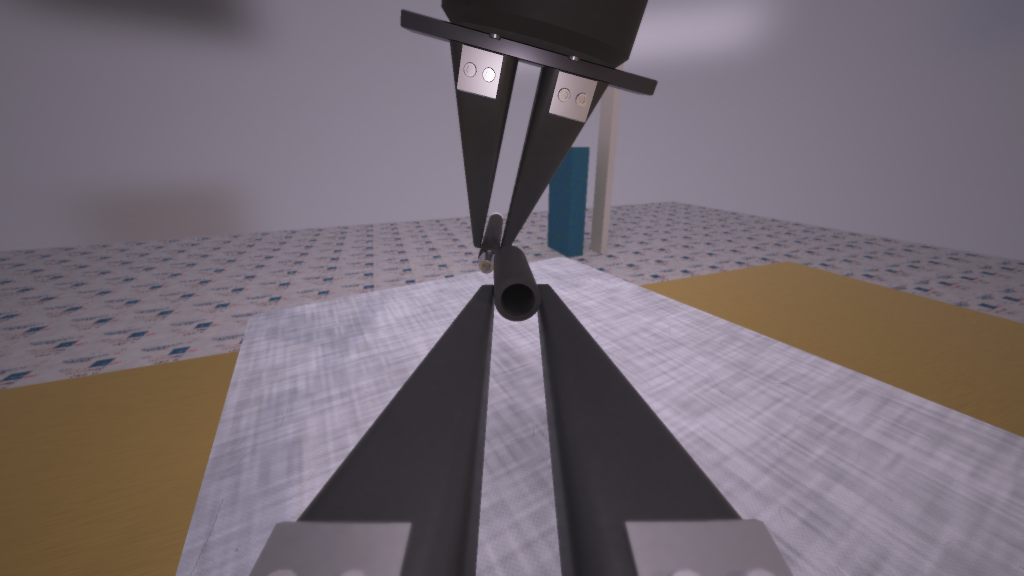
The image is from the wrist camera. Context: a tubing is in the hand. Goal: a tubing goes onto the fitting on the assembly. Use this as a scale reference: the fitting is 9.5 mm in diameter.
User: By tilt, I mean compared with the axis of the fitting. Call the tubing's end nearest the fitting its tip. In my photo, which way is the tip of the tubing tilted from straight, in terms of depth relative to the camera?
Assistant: Away from the camera
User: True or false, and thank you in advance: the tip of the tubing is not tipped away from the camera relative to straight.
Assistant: False
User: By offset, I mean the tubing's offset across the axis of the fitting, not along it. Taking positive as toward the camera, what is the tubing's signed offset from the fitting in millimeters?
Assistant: +15.0 mm
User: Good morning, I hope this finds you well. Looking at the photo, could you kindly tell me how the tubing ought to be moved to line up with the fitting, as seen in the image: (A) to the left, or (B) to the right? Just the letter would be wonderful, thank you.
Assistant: A
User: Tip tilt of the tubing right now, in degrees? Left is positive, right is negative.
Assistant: +3°
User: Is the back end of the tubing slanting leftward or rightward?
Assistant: It slants rightward.
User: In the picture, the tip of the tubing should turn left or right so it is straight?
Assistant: right
